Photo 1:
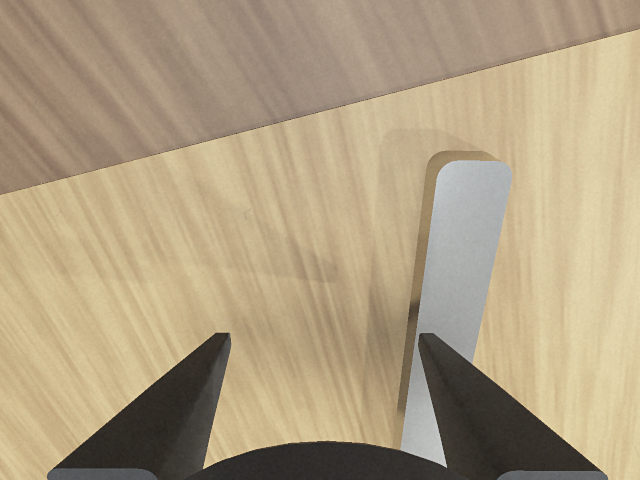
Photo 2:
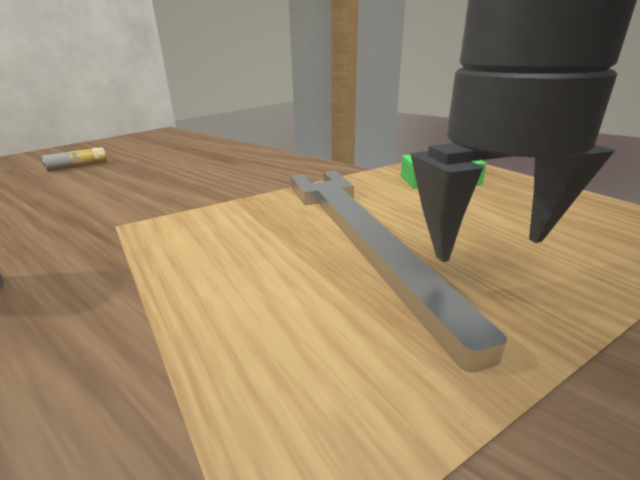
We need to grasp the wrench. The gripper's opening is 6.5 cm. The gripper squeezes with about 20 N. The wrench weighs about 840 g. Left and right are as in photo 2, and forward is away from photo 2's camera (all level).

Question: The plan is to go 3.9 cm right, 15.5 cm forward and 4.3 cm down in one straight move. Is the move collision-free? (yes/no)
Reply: no
